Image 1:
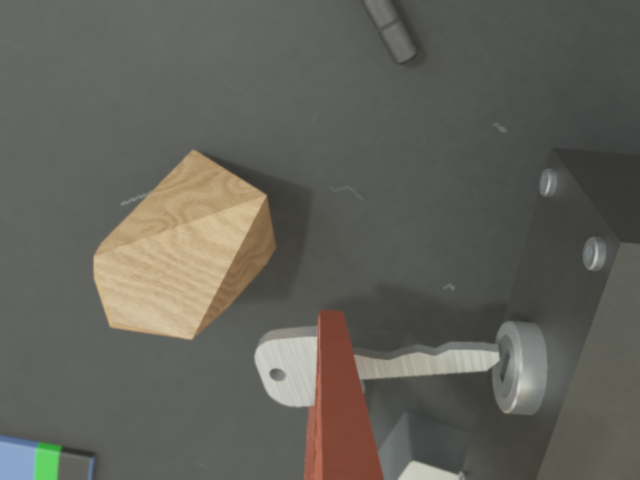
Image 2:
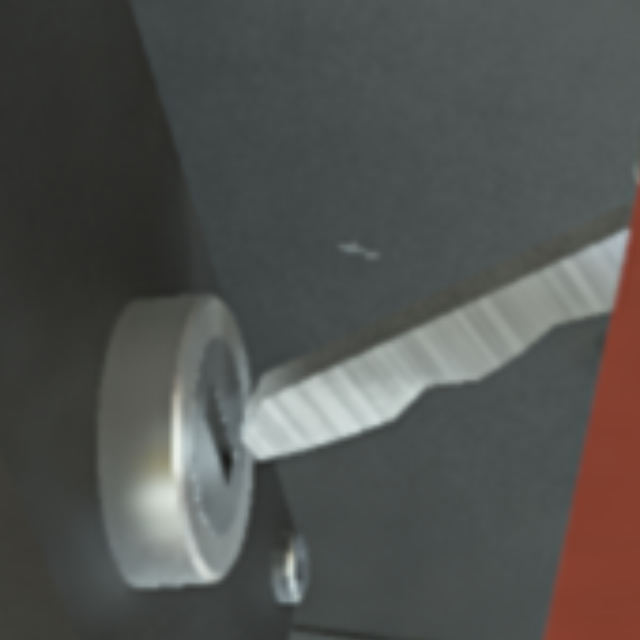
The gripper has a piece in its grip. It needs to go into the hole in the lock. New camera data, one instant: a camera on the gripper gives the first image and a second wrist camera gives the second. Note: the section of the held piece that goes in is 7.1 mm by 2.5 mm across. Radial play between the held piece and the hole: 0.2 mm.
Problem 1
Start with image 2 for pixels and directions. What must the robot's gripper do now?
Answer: Tilt the piece's back end 19° toward the bottom of the picture and 9° away from the viewer, pivoting on its tip. Shift the piece 2.7 mm toward the viewer. Then push it straight in.
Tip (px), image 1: (498, 352)
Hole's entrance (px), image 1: (505, 366)
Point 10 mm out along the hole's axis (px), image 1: (457, 362)
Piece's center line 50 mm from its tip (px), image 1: (271, 370)
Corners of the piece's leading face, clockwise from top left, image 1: (497, 344), (498, 352), (499, 360), (498, 352)
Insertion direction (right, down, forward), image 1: [1.00, 0.08, 0.03]
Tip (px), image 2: (251, 436)
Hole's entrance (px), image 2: (219, 434)
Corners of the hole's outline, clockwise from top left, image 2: (210, 381), (234, 453), (227, 488), (203, 415)
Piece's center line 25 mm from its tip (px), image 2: (574, 285)
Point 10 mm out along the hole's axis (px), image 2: (364, 423)
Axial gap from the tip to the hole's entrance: 1.5 mm
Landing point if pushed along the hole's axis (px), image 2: (229, 438)
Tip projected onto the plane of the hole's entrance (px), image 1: (505, 353)
